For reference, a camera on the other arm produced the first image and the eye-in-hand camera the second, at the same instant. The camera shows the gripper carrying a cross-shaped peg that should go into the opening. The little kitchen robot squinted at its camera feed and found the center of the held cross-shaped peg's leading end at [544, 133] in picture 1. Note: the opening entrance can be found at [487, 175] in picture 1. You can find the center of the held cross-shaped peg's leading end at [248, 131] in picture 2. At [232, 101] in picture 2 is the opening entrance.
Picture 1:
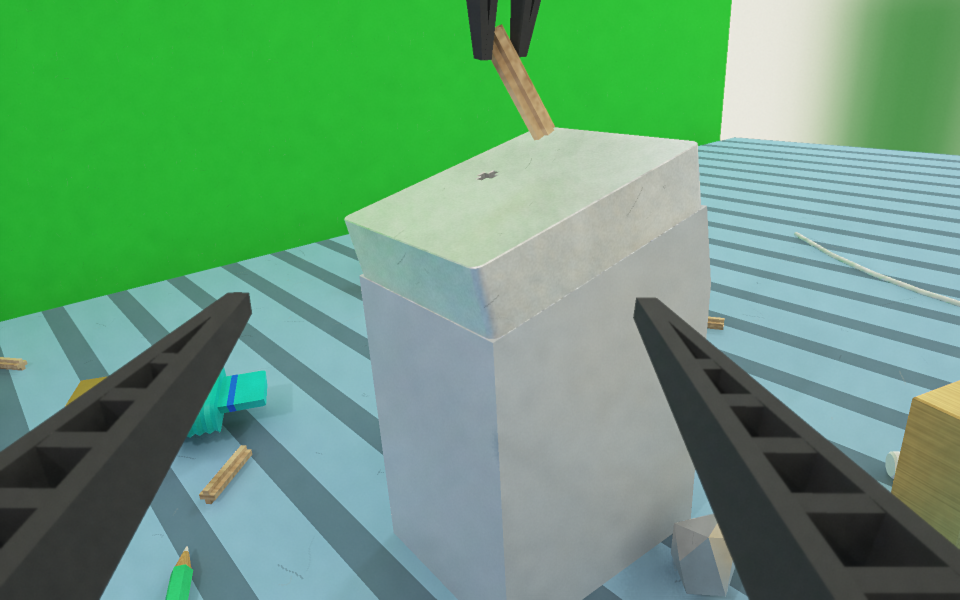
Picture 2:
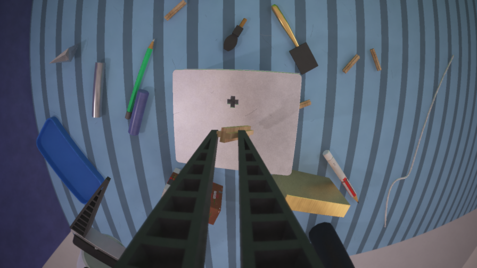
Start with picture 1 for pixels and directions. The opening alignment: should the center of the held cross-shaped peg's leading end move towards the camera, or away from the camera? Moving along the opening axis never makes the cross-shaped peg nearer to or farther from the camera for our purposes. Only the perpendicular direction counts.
away

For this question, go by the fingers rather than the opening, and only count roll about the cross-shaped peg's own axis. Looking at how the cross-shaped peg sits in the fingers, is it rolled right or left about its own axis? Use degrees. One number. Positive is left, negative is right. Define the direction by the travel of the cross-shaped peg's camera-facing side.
+9

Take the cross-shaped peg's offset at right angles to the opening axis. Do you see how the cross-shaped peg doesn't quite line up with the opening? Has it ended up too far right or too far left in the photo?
It's ended up too far right.
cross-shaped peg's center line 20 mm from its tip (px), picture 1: [516, 81]
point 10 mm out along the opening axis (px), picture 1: [481, 148]
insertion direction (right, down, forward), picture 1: [0.22, 0.84, 0.49]
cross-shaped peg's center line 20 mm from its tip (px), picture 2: [236, 133]
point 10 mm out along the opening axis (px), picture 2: [229, 103]
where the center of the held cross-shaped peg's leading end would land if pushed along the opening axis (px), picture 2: [250, 127]
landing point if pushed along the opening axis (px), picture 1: [550, 166]

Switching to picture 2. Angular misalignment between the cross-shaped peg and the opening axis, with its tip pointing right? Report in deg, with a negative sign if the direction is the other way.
+13
